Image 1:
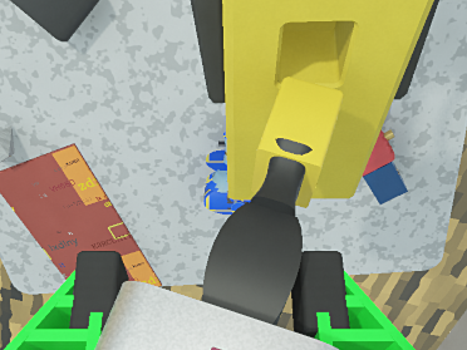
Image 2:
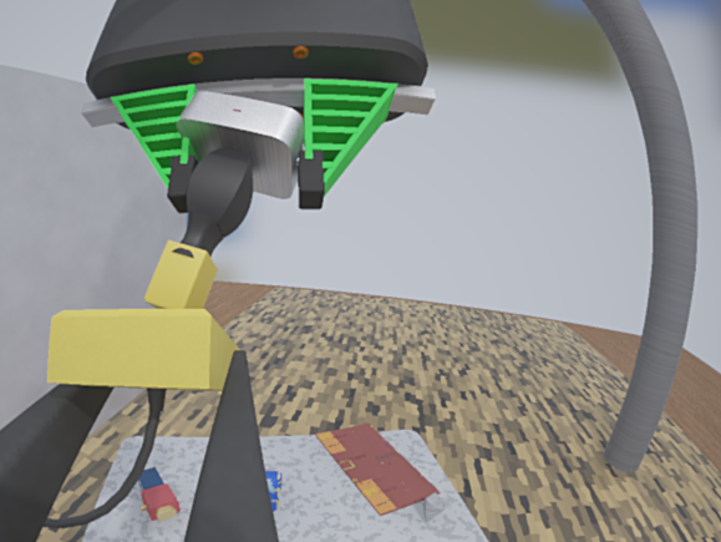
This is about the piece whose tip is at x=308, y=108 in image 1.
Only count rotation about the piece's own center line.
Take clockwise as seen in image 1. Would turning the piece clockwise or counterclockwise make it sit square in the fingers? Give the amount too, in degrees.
0 degrees

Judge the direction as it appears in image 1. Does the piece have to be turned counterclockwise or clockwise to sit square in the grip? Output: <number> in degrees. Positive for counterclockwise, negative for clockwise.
0
